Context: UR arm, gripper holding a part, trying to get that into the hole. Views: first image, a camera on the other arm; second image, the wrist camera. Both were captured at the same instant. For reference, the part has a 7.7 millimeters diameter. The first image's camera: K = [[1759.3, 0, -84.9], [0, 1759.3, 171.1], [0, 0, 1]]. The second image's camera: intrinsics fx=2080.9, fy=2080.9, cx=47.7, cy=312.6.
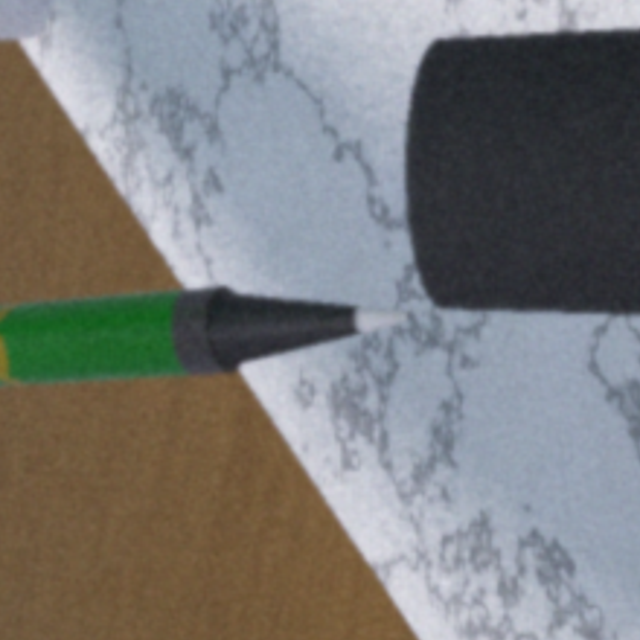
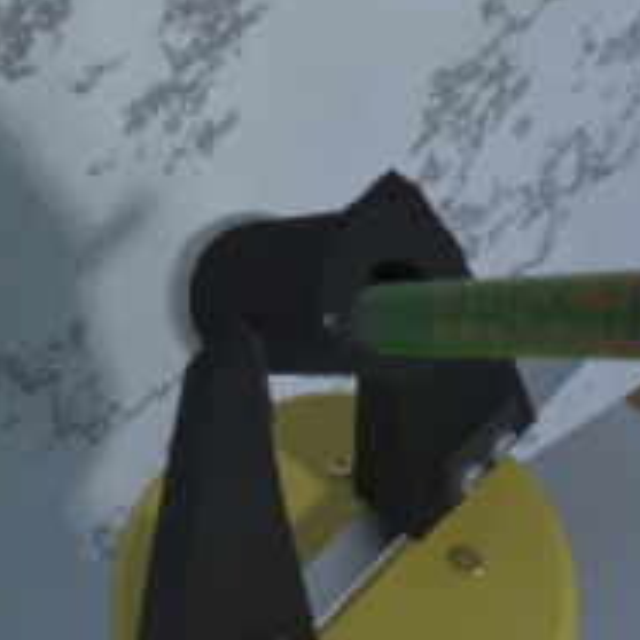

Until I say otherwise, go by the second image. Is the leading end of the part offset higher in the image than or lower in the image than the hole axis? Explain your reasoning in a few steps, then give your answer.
Leading end at (327, 319), hole at (397, 291)
Gap along the axis ≈ 4.5 mm
Pushed straight in, it lands at (308, 320)
Its miss has a component of 25.6 px down in the image
Scale that way ≈ 8.32 px/mm
Offset = 25.6 / 8.32 = 3.1 mm
So: Lower
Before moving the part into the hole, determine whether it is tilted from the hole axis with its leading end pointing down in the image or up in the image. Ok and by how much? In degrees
0 deg
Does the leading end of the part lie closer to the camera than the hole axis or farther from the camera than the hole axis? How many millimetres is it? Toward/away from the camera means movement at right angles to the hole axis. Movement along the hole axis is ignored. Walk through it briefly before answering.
The second image: leading end at (327, 319), hole at (397, 291)
The first image: leading end at (409, 316), hole at (445, 173)
Let g be the gap along the axis, d the offset away from the second image's camera, and s the offset downward in the second image
s ≈ 3.1 mm
In the second image it looks -8.3 mm out along the axis: 0.51 g + 0.86 d - 0.01 s = -8.3
In the first image it looks 3.0 mm out along the axis: 0.96 g + 0.17 d + 0.21 s = 3.0
Solving: g = 4.6 mm, d = -12.4 mm
So: Closer, 12.4 mm
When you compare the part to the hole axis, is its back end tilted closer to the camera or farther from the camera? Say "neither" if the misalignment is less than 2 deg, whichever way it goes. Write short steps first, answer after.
If it were straight, the part would be seen about 29° from end-on
It's seen about 21° from end-on
Its back end leans 29 - 21 = 8° closer to the camera, so its leading end points farther from the camera
So: Closer
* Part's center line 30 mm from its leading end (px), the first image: (94, 338)
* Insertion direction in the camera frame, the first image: [0.84, -0.01, -0.54]
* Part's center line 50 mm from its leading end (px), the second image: (522, 317)
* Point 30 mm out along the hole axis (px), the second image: (541, 283)
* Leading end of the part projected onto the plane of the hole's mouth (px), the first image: (465, 318)
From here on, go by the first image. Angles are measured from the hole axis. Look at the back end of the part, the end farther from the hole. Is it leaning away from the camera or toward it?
Away
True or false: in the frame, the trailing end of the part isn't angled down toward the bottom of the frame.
False
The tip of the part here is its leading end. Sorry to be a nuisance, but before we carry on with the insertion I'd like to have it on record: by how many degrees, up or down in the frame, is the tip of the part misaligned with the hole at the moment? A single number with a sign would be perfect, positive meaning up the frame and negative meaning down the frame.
+6°
